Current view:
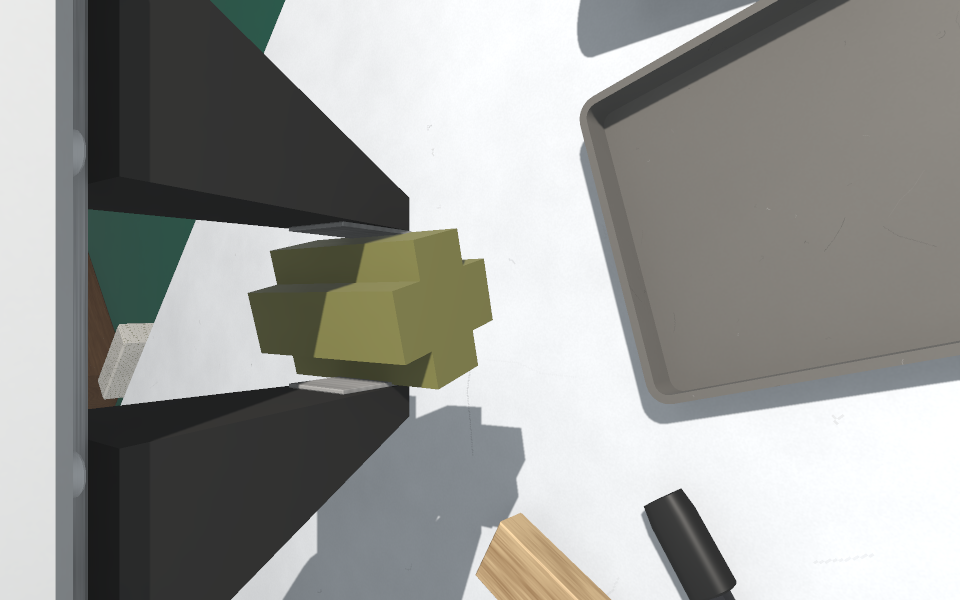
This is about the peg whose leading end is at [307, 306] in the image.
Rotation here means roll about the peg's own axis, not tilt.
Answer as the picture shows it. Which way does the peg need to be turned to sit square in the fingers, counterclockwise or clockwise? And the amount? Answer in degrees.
15 deg clockwise
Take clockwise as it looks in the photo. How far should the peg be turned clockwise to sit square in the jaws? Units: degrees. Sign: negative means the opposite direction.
15
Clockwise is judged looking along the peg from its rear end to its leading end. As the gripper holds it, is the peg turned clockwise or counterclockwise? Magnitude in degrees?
15 deg counterclockwise
